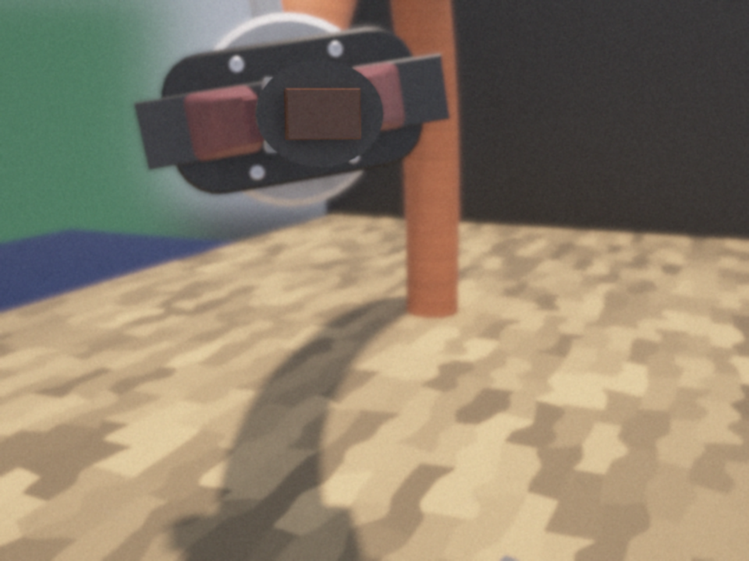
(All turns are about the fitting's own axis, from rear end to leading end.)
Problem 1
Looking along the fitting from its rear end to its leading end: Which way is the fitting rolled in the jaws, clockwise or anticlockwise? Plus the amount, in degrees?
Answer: 9° anticlockwise
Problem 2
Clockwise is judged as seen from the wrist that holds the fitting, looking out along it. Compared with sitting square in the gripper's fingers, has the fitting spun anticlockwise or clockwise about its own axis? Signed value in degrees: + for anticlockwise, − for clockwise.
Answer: +9
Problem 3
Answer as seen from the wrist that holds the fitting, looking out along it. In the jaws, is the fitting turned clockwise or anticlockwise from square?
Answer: anticlockwise
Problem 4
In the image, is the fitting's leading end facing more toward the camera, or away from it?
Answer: toward
